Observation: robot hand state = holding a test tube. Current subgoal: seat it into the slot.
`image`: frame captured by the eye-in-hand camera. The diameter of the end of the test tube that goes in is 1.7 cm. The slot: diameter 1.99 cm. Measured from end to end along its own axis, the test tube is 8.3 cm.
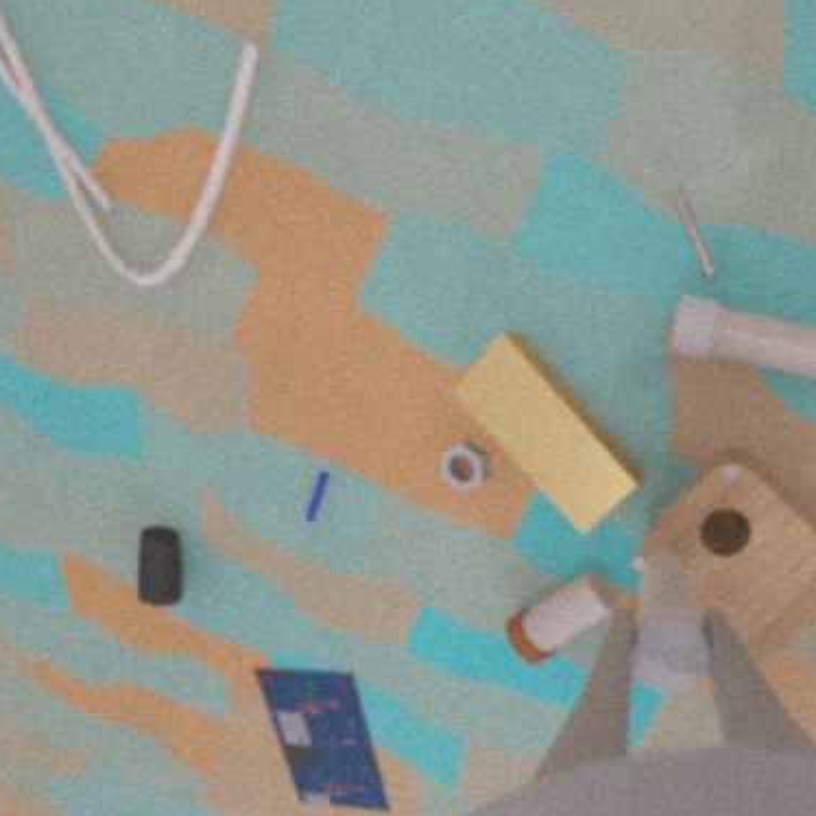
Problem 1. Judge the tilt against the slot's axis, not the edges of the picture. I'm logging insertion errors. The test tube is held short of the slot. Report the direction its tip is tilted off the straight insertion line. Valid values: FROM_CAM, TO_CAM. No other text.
FROM_CAM
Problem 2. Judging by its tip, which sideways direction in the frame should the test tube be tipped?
Right
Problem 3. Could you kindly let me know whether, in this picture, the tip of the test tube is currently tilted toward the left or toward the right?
The tip is tilted toward the left.
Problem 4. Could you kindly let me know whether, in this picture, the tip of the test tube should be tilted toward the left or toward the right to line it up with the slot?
The tip should be tilted toward the right.
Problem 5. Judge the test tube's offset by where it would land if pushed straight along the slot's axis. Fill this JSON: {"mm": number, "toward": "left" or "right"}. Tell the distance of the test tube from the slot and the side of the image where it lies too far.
{"mm": 19, "toward": "left"}
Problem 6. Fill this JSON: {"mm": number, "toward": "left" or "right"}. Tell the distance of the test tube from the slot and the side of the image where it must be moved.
{"mm": 19, "toward": "right"}
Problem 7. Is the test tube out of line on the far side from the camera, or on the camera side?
On the far side from the camera, 20 mm.
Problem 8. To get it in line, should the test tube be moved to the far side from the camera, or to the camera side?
To the camera side, 20 mm.
